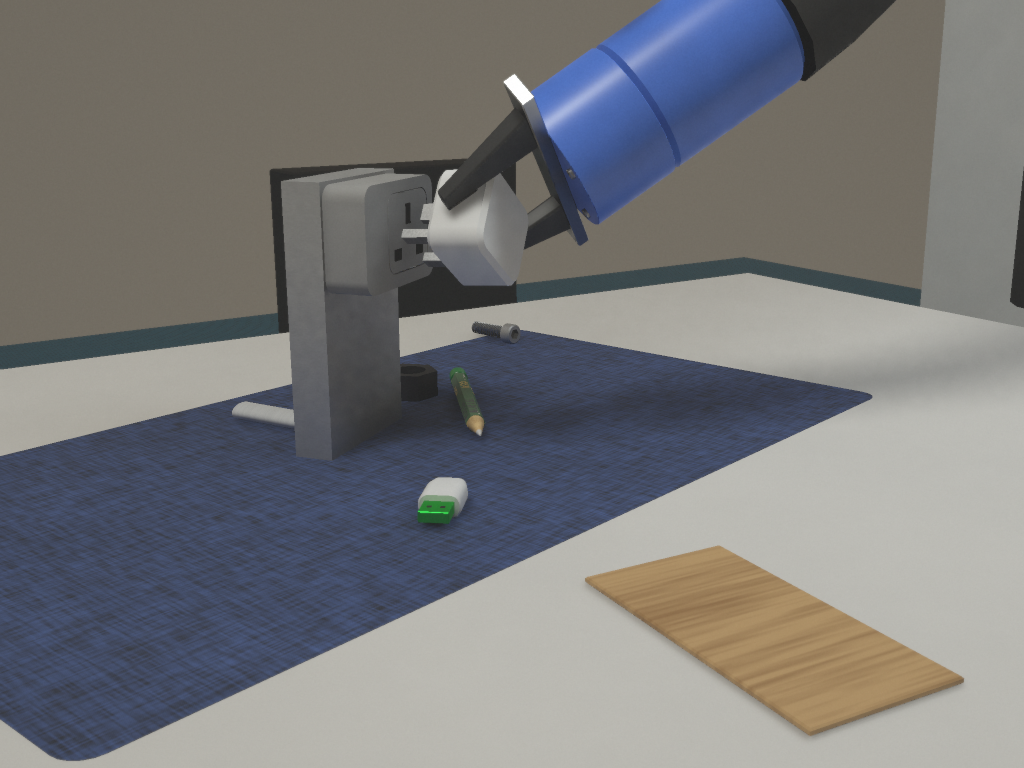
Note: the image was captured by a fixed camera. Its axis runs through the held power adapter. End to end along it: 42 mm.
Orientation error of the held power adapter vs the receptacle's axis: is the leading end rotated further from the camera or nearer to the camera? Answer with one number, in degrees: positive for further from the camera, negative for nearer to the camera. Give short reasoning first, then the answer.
If it were straight, the held power adapter would be seen about 65° from end-on
It's seen about 62° from end-on
Its rear end leans 65 - 62 = 3° nearer to the camera, so its leading end points further from the camera
=> 3

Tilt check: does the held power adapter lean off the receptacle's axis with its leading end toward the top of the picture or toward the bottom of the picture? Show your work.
Leading end at (419, 229)
30 mm back along its center line: (481, 228)
If it were straight, that would be at (482, 231)
The difference has a component of 3.4 px toward the top of the picture
At about 2.34 px/mm, that's 3.4 / 2.34 = 1.5 mm
Its rear end leans asin(1.5 / 30) = 3° that way, so its leading end points toward the bottom of the picture
=> Down

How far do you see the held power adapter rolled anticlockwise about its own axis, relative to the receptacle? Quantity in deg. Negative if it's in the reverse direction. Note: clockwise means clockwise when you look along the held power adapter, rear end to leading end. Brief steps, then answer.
Across its leading end, its midline runs from (414, 252) to (424, 206)
Matched to the receptacle, that would run from (421, 255) to (417, 202)
So it's rolled about 35° clockwise
=> -35

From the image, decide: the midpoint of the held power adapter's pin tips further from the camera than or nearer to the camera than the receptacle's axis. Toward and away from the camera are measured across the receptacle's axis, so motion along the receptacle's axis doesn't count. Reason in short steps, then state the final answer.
Leading end at (419, 229), receptacle at (408, 230)
Gap along the axis ≈ 8.2 mm
Pushed straight in, it lands at (402, 228)
Its miss has a component of 5.8 px nearer to the camera
Scale that way ≈ 0.97 px/mm
Offset = 5.8 / 0.97 = 6.0 mm
=> Nearer

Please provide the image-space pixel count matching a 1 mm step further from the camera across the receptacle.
1.0

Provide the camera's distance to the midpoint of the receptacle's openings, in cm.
54.0 cm

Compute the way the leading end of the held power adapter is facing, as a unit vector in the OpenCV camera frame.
[-0.92, -0.04, 0.39]

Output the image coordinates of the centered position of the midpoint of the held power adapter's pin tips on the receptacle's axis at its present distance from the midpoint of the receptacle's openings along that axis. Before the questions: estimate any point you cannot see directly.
(425, 230)

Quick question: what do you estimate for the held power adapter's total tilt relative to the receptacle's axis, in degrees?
4 deg
